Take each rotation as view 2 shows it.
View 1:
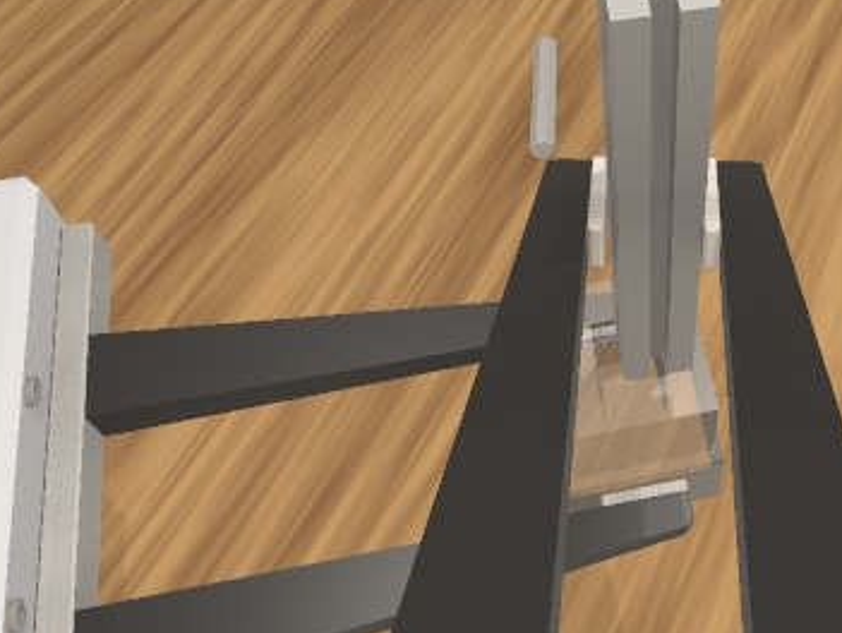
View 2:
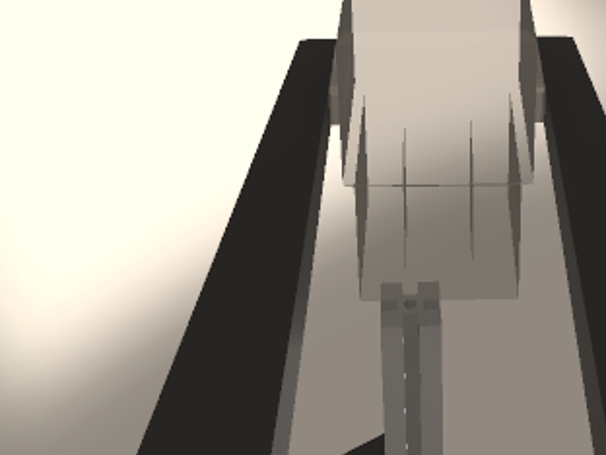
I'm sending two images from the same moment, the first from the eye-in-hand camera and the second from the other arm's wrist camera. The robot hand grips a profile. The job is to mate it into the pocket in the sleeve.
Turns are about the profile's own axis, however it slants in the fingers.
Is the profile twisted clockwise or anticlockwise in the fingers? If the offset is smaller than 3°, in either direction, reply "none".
clockwise
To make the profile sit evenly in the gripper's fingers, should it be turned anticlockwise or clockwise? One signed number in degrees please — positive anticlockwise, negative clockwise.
10
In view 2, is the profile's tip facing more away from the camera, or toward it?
toward
